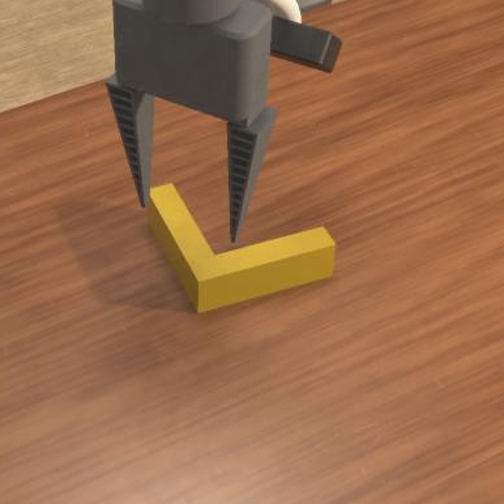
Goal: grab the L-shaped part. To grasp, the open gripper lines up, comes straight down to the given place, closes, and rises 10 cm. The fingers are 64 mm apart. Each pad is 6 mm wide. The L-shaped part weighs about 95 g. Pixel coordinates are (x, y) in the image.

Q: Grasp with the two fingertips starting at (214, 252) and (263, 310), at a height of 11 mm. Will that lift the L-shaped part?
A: Yes
